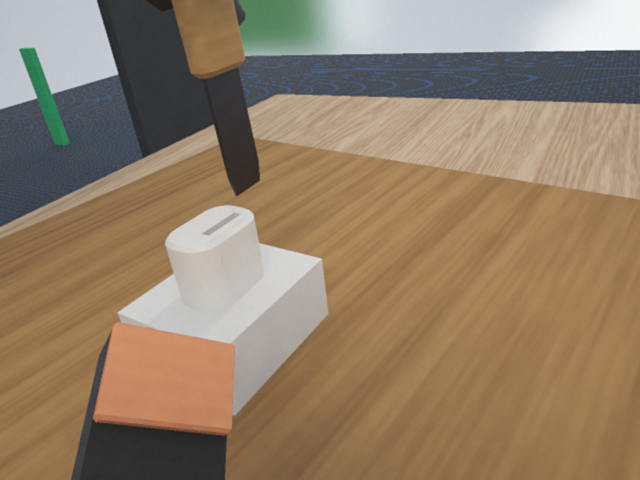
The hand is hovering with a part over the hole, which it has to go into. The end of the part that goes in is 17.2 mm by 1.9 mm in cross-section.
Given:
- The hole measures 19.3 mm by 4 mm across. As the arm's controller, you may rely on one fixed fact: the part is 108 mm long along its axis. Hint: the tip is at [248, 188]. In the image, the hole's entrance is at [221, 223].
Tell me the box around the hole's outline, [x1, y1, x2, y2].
[201, 212, 241, 235]
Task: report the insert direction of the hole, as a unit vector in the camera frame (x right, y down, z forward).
[0.10, 0.87, 0.49]
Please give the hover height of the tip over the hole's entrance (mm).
10.3 mm
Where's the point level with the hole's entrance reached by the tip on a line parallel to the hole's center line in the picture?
[252, 211]
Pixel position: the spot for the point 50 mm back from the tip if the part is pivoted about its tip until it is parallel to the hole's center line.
[223, 56]
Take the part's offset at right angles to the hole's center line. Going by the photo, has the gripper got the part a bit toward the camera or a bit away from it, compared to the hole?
A bit away from the camera, 5.9 mm.
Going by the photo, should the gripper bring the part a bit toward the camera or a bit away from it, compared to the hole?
A bit toward the camera, 5.9 mm.
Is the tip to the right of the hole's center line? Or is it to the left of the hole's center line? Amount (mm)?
Right, 12.9 mm
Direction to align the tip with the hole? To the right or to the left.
Left
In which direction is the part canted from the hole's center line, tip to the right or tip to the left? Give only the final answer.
Right
